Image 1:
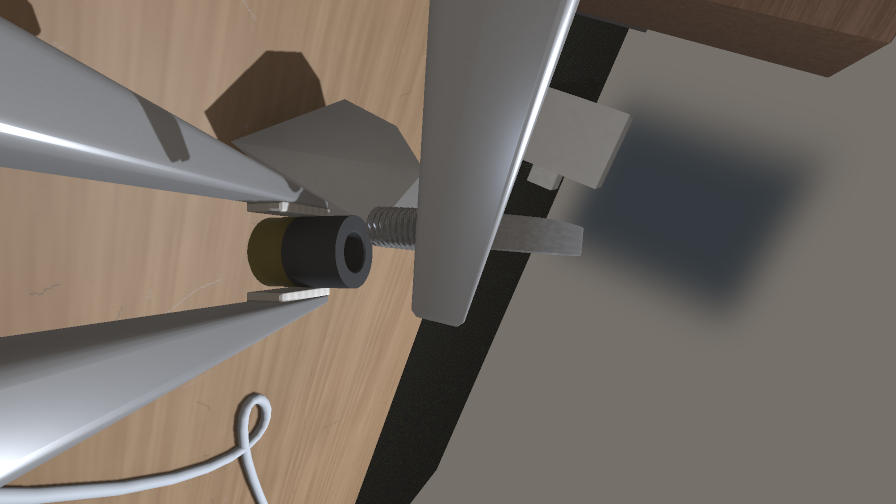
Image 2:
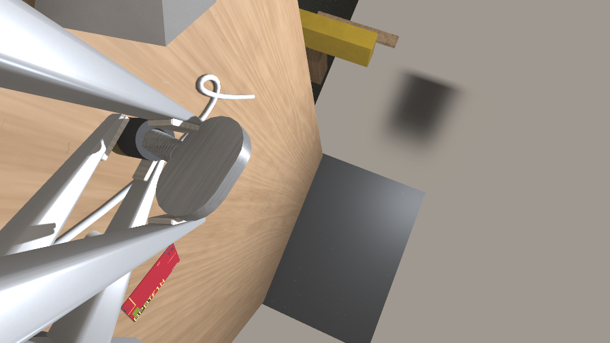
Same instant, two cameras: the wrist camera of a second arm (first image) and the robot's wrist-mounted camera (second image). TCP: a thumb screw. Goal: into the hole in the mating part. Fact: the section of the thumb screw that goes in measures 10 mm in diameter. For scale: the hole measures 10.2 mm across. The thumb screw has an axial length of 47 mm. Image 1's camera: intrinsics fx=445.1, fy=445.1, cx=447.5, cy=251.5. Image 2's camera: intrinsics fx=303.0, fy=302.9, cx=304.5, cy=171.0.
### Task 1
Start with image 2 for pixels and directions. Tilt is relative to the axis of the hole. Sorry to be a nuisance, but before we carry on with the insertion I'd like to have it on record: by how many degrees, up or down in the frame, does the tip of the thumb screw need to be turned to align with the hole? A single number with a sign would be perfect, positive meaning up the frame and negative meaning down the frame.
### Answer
-12°
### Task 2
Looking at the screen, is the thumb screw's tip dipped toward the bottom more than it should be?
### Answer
No
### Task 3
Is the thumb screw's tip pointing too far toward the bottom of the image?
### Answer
No
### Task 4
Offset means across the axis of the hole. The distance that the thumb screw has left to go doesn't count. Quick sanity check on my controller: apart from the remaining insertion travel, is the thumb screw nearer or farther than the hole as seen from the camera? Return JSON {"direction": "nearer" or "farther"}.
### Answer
{"direction": "nearer"}
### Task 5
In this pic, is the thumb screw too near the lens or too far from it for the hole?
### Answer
Too near
